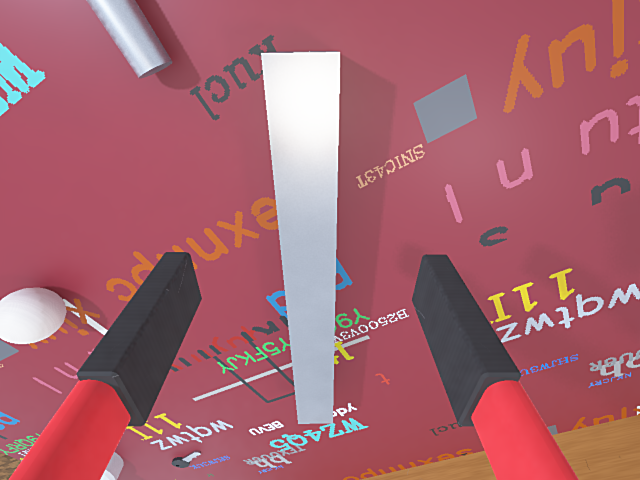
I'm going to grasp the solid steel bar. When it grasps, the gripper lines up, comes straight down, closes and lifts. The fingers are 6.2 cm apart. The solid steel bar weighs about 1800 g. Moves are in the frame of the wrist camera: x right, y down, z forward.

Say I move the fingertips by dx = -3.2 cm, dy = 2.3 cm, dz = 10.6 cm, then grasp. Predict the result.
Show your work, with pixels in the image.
Open fingertips: (215, 292) and (313, 293)
Their height above the table: 1.6 cm
Way in: a finger hits the solid steel bar at (315, 318).
Answer: A finger hits the solid steel bar on the way in.

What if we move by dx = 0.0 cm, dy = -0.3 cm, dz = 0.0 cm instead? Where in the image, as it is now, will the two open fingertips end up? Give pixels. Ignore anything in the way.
(197, 266) and (416, 268)

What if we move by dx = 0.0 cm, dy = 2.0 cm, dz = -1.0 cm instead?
(181, 361) and (428, 362)

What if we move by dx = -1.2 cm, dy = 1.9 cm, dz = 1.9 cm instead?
(185, 325) and (364, 325)

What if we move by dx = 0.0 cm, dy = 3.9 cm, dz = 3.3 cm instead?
(231, 366) and (389, 366)

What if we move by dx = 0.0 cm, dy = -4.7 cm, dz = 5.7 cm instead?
(246, 163) and (377, 164)

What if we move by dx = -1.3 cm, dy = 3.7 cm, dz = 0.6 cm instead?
(163, 397) and (367, 397)

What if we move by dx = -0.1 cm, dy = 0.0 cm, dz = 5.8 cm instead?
(244, 261) and (375, 263)

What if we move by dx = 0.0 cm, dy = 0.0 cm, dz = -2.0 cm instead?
(159, 288) and (445, 290)
